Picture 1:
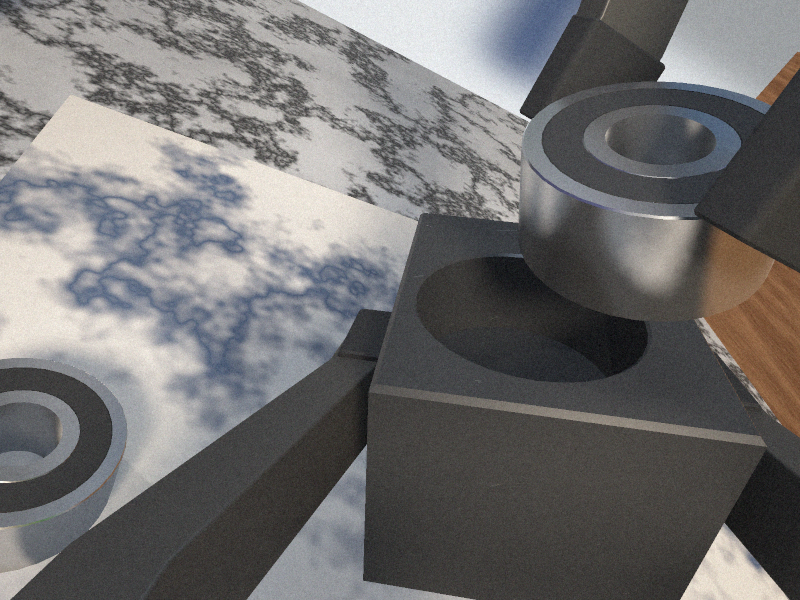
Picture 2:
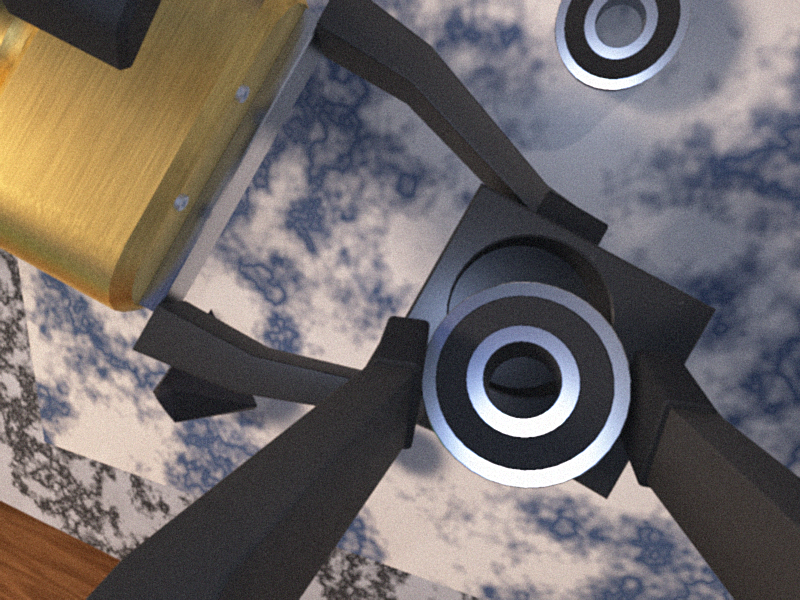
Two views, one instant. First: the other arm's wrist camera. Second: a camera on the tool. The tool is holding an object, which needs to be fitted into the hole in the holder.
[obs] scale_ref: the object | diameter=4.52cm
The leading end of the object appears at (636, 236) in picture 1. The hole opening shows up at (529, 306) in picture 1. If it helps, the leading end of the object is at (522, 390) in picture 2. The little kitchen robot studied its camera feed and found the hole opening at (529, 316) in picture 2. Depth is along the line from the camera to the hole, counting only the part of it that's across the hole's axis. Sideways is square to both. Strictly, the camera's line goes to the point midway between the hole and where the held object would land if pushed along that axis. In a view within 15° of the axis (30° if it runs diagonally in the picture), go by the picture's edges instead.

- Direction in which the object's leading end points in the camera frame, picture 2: [0.22, 0.27, 0.94]
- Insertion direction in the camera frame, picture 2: [0.08, 0.04, 1.00]
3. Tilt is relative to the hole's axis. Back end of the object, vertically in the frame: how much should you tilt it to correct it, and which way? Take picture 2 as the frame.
14°, down
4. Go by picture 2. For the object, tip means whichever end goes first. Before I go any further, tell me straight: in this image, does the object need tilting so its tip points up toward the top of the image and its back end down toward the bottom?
Yes
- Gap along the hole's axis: 15 mm
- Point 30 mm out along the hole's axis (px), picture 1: (559, 160)
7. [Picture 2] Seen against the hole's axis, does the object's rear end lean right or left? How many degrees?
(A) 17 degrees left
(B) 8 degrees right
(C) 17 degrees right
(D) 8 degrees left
D
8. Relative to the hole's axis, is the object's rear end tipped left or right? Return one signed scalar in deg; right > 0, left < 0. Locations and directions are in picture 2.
-8
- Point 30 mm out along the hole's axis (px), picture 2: (548, 315)
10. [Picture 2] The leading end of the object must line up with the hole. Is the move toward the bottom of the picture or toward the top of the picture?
Up
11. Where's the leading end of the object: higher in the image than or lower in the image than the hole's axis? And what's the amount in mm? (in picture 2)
Lower, 19 mm
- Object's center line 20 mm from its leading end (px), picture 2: (521, 380)
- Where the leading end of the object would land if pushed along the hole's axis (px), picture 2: (515, 383)
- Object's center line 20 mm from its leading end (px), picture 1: (658, 143)
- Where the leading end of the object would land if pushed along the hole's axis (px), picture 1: (616, 301)
